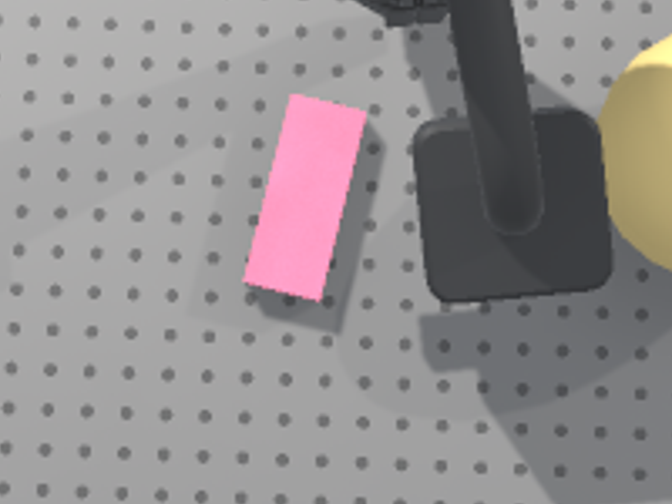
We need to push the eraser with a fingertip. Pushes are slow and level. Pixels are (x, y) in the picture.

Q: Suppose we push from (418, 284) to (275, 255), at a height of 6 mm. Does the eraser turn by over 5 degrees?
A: Yes.
